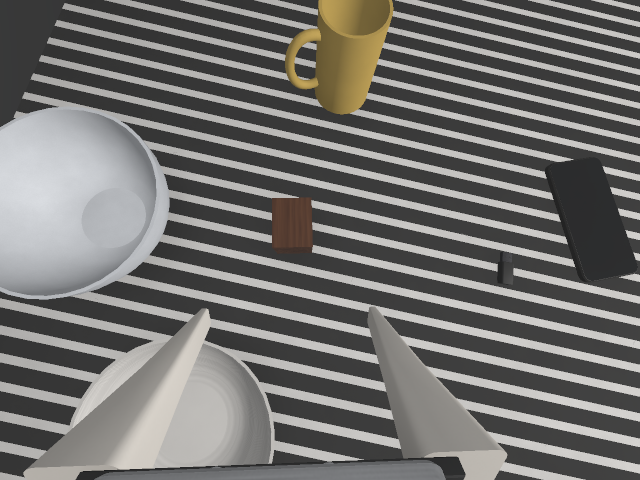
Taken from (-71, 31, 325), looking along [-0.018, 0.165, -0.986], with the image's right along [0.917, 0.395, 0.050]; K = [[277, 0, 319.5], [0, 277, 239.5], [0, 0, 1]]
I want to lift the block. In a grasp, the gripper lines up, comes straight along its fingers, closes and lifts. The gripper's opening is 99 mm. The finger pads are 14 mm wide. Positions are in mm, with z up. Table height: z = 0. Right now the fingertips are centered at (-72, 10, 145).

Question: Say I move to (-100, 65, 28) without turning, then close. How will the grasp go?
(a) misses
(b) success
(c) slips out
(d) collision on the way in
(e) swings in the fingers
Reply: b
